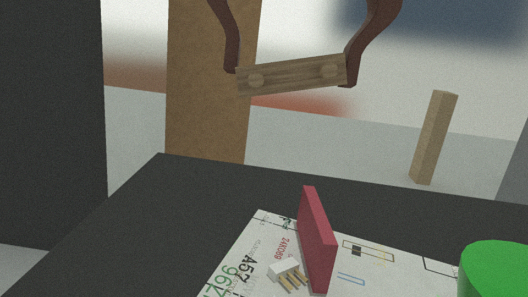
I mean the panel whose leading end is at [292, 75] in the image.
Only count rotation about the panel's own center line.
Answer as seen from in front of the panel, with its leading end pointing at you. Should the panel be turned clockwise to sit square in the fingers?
yes
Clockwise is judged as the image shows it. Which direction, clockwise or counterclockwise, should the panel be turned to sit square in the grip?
clockwise
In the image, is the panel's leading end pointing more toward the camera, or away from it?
toward
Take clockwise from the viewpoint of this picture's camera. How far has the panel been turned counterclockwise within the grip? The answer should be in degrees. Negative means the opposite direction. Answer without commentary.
14
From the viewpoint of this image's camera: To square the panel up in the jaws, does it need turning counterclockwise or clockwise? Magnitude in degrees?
clockwise, 14 degrees
